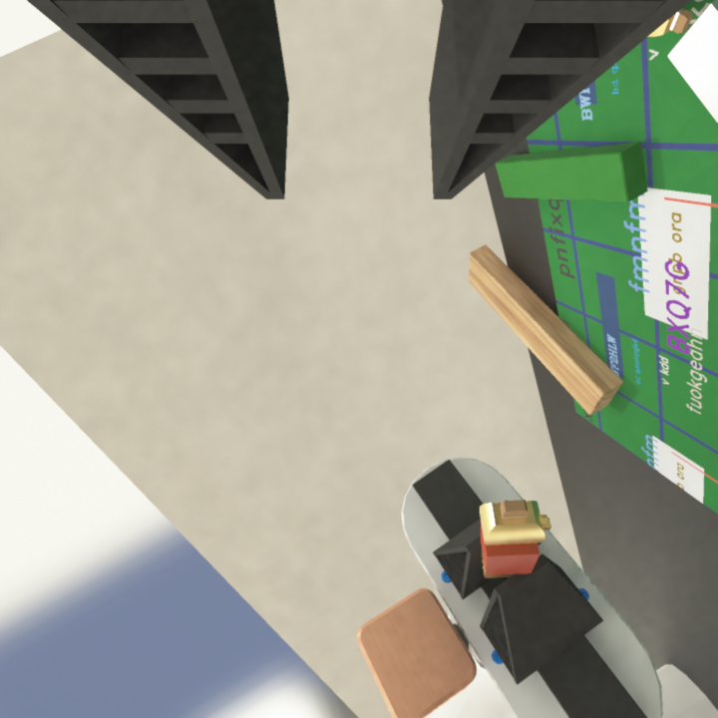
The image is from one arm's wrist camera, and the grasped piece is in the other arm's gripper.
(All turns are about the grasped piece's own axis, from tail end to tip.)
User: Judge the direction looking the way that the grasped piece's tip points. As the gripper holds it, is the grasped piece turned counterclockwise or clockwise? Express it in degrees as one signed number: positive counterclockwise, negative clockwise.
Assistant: 29.4
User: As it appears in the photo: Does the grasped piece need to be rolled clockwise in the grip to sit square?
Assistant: No
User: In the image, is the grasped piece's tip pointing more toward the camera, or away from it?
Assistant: Toward
